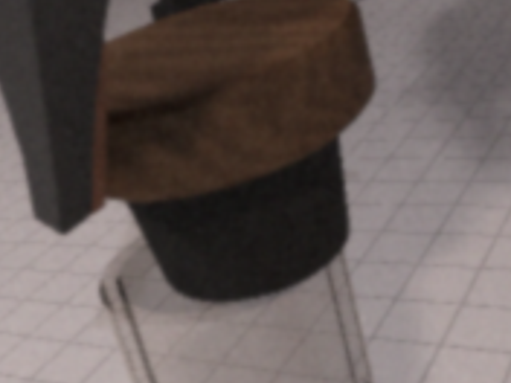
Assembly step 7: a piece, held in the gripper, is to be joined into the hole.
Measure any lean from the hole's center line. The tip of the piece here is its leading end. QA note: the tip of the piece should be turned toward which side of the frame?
Left

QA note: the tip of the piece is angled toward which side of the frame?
Right

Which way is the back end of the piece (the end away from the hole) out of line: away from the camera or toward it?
Toward it

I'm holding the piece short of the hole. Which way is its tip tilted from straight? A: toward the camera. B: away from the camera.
B

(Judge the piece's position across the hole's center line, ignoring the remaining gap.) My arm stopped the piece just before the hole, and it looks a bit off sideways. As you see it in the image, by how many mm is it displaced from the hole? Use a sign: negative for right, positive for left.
-5.4 mm

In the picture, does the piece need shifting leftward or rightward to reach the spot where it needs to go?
It needs shifting leftward.

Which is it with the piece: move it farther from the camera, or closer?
Move it farther from the camera, 5.2 mm.

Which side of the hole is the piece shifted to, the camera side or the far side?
The camera side, 5.2 mm.
